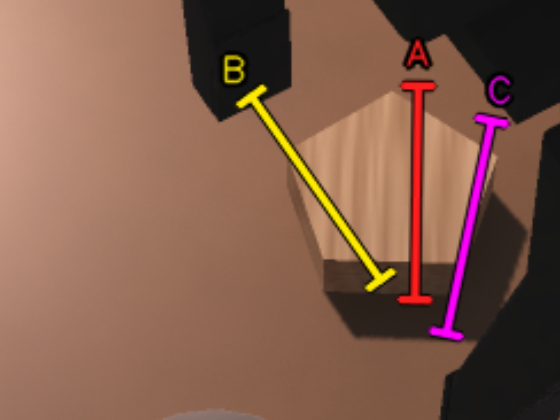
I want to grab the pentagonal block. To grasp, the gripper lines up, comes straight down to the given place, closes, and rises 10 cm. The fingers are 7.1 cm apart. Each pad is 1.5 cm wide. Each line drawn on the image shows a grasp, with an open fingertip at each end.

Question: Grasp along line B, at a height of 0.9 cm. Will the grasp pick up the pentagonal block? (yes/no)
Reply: no
